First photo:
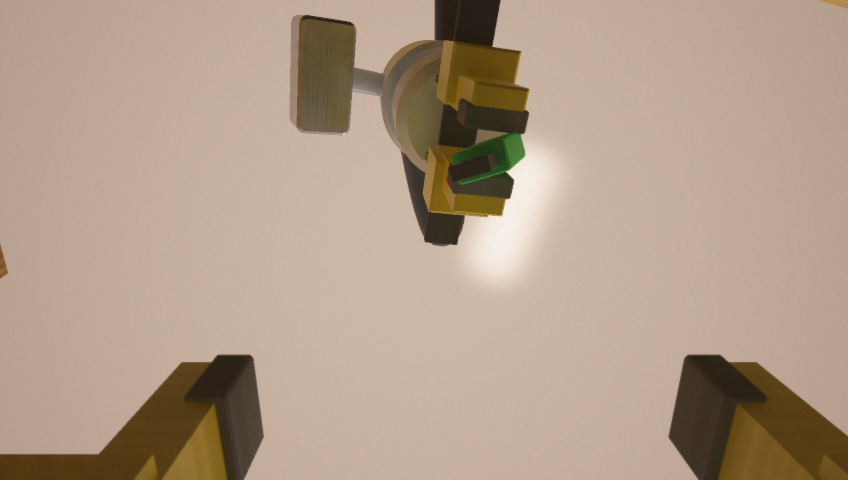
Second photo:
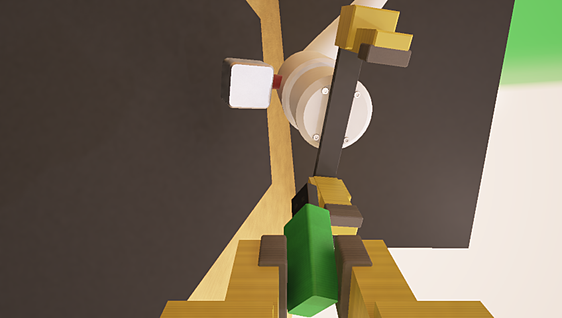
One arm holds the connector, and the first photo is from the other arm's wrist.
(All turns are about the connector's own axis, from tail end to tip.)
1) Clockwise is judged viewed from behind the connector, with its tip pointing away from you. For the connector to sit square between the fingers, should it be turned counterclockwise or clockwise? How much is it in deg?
counterclockwise, 29°
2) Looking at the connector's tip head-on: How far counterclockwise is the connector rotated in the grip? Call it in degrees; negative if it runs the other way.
29
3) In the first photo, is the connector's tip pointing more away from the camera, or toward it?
toward
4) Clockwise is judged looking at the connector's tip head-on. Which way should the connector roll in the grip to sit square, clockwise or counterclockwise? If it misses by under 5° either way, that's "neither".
clockwise
